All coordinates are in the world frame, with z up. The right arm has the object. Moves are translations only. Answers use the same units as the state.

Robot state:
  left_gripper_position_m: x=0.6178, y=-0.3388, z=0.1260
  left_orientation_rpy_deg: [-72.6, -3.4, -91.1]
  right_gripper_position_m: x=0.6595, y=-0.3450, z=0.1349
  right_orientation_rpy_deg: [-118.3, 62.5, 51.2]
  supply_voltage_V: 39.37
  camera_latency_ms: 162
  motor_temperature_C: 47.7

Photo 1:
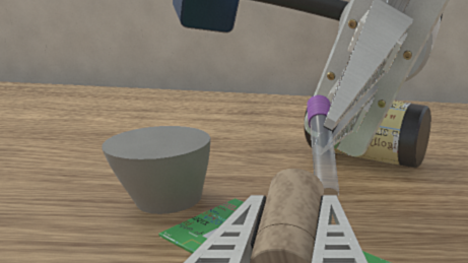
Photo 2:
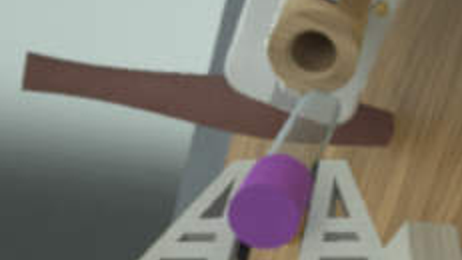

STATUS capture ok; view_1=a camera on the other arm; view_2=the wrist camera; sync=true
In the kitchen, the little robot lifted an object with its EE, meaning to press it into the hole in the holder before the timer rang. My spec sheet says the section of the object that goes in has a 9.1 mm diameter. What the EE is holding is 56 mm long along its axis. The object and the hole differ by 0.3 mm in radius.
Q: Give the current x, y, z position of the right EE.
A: x=0.6595, y=-0.3450, z=0.1349

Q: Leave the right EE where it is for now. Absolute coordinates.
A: x=0.6595, y=-0.3450, z=0.1349
